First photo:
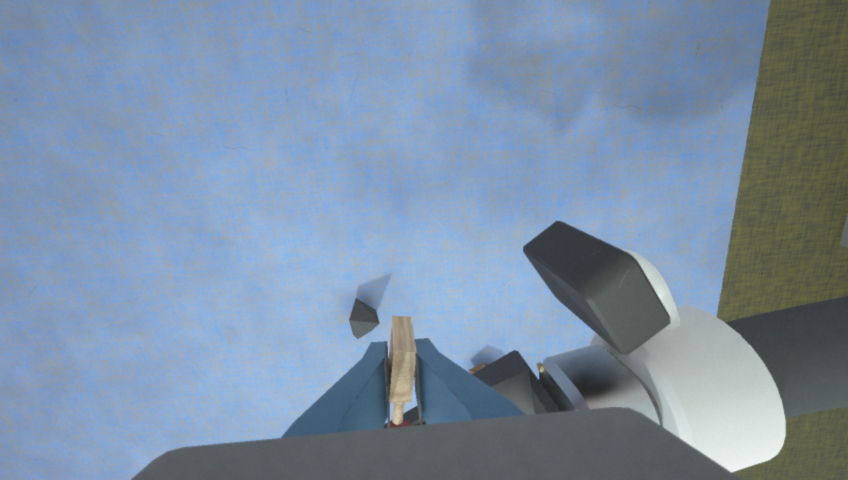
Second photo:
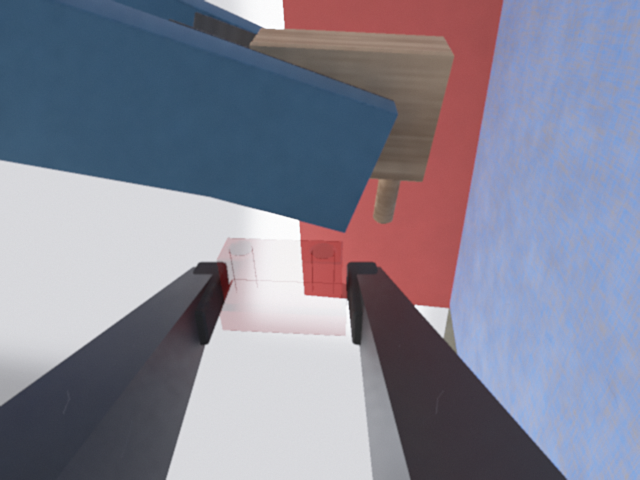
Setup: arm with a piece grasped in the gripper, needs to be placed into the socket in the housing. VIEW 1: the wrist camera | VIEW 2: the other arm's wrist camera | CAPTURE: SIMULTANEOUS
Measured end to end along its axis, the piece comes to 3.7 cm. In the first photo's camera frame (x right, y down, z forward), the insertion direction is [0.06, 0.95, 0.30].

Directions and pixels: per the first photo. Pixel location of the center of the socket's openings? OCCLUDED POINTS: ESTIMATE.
(399, 446)

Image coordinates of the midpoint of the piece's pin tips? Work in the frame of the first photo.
(396, 406)

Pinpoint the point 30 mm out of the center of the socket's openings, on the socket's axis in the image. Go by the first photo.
(394, 388)

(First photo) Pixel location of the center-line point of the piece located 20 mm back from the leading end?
(400, 367)

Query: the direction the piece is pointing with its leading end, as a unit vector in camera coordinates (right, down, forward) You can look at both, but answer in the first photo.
[-0.10, 0.97, 0.24]

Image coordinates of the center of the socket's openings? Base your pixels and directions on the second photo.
(281, 249)

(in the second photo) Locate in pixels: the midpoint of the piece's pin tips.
(338, 216)

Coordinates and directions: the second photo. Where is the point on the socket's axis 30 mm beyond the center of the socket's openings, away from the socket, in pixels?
(271, 127)

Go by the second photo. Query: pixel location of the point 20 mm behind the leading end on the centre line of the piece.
(344, 136)

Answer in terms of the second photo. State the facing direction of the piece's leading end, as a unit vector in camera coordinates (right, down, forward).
[-0.03, 0.73, 0.68]

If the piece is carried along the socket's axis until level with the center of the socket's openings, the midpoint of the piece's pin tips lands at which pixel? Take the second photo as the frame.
(337, 250)

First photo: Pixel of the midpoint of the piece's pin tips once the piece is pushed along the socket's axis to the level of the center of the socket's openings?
(398, 423)

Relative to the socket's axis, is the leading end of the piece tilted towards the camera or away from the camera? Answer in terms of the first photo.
Towards

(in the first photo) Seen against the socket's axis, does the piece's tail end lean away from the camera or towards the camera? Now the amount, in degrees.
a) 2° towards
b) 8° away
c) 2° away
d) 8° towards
c

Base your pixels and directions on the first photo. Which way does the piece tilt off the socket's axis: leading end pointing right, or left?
Left

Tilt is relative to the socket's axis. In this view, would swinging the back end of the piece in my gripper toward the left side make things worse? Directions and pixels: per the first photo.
No

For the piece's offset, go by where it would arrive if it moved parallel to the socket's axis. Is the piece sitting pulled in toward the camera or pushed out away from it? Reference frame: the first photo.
Pushed out away from the camera, 13.7 mm.

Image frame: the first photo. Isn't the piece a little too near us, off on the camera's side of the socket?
No

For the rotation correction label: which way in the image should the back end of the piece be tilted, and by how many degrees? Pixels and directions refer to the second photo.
Left, 2°

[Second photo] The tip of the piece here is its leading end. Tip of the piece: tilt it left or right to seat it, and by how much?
Right by 2°

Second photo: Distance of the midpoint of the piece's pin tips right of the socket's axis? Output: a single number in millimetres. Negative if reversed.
13.6
